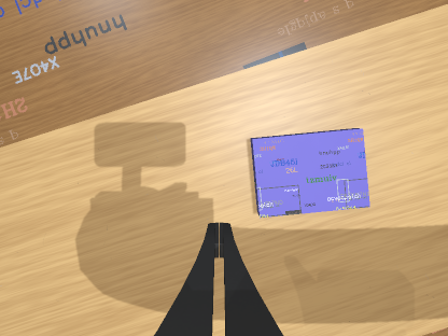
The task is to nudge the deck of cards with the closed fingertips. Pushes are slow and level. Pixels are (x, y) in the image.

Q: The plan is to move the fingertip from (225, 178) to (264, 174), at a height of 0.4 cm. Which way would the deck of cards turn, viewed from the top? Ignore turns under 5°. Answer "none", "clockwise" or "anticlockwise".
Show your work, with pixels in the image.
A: In the image, it goes mostly right.
The center of mass is at (308, 171).
The push's line passes through the center of mass.
Pushing right, through the center of mass, slides it with almost no turn.
Answer: none
